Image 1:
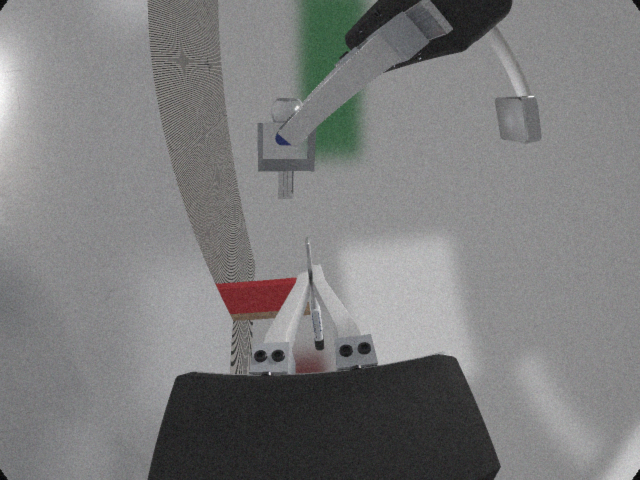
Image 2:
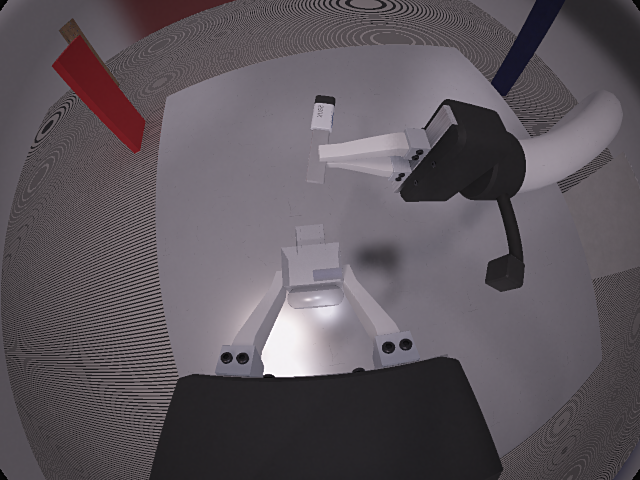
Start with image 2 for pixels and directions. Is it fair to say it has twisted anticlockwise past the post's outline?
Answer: Yes
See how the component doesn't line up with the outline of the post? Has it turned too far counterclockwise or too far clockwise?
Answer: counterclockwise
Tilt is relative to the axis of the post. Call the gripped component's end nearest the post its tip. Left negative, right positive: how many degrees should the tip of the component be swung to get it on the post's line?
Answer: 10°
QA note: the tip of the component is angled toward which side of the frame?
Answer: Left
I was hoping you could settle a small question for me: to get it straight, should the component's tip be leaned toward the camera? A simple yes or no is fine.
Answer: Yes
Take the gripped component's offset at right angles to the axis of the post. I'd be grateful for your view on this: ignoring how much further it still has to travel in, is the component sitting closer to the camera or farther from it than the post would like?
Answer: farther
